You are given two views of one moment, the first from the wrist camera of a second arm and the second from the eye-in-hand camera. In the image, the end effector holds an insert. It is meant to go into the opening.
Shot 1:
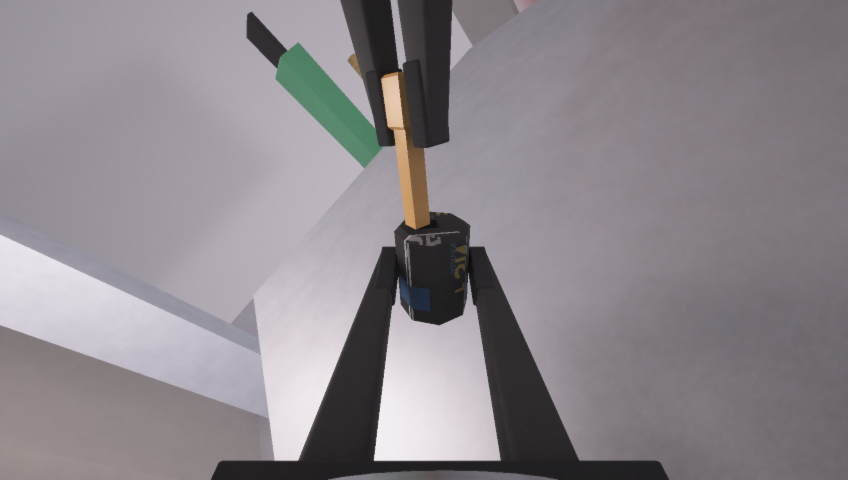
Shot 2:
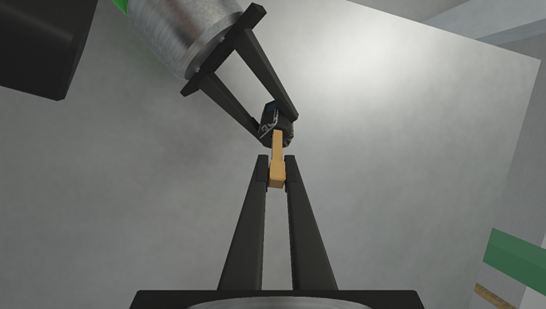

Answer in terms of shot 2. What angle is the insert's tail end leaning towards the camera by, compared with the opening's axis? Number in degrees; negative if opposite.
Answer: 2
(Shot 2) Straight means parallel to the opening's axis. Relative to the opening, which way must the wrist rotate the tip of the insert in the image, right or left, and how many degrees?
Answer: Right, 2 degrees
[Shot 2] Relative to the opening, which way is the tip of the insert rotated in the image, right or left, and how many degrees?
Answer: Left, 2 degrees
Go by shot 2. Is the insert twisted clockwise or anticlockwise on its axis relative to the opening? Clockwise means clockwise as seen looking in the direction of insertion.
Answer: anticlockwise
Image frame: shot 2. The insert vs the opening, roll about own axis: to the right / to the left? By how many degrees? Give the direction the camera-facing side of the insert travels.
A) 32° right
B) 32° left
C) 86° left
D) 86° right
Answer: B
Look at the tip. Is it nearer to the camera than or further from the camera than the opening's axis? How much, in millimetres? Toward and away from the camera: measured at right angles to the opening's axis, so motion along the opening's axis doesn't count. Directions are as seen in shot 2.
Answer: nearer, 6 mm
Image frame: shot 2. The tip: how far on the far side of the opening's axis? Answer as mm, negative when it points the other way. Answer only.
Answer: -6
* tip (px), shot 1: [417, 224]
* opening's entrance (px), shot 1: [428, 224]
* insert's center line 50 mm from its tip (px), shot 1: [403, 89]
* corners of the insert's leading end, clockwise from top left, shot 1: [405, 224], [419, 219], [430, 223], [415, 229]
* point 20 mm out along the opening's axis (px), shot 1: [426, 178]
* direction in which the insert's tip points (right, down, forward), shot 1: [0.08, 0.90, 0.43]
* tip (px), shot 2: [277, 133]
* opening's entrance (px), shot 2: [276, 137]
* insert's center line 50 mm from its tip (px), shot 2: [276, 178]
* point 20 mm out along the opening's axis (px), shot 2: [274, 152]
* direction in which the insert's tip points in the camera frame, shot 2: [0.02, -0.66, 0.75]
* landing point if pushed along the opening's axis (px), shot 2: [277, 132]
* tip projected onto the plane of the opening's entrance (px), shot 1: [418, 228]
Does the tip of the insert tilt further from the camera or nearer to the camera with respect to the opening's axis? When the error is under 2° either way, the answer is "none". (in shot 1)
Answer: none
